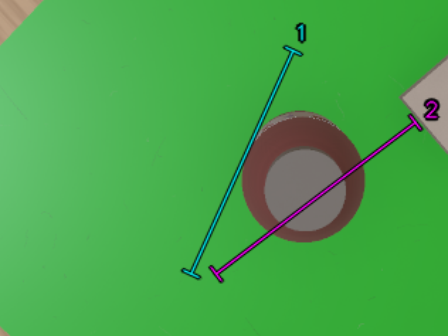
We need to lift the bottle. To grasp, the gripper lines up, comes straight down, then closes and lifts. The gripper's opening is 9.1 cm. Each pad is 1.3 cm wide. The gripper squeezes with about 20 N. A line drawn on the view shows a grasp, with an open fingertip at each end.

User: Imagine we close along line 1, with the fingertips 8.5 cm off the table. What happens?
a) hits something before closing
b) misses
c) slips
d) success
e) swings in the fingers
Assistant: c
